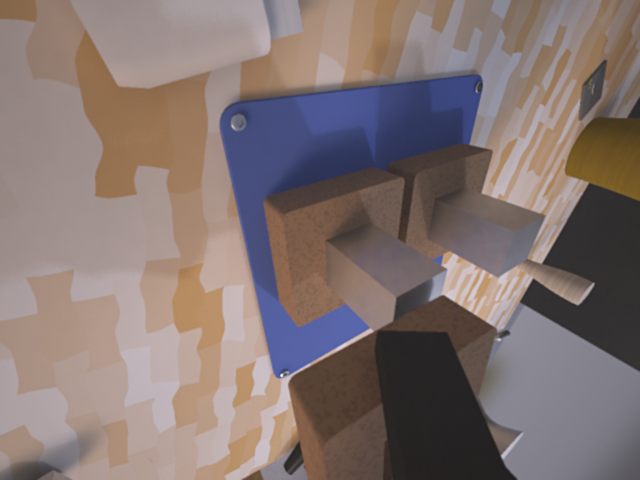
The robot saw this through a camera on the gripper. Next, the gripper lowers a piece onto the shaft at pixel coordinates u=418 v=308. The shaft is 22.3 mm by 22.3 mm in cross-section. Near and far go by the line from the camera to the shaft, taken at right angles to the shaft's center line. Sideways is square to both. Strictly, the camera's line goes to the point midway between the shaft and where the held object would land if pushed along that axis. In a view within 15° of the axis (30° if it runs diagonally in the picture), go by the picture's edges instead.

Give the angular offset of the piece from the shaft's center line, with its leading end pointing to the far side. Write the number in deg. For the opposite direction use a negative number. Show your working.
Leading end at [376, 391]
10 mm back along its center line: [398, 418]
If it were straight, that would be at [398, 419]
The difference has a component of 1.0 px to the near side
At about 1.07 px/mm, that's 1.0 / 1.07 = 0.9 mm
Its back end leans asin(0.9 / 10) = 5° that way, so its leading end points to the far side
Answer: 5
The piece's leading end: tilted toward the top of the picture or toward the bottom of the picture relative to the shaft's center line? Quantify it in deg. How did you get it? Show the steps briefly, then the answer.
Leading end at [376, 391]
10 mm back along its center line: [398, 418]
If it were straight, that would be at [398, 419]
The difference has a component of 0.6 px toward the top of the picture
At about 3.46 px/mm, that's 0.6 / 3.46 = 0.2 mm
Its back end leans asin(0.2 / 10) = 1° that way, so its leading end points toward the bottom of the picture
Answer: 1 degree down
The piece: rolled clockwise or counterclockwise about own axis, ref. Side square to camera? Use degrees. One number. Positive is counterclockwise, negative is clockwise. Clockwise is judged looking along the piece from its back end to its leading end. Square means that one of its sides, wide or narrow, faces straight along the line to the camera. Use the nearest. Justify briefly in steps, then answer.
Across its leading end, its midline runs from [299, 441] to [436, 352]
Square to the camera, that would run from [310, 456] to [435, 333]
So it's rolled about 24° clockwise
Answer: -24
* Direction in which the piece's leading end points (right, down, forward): [-0.49, -0.37, 0.78]
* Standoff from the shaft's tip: 4.9 mm
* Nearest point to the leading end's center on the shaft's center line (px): [430, 318]
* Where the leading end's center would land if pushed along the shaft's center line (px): [366, 379]
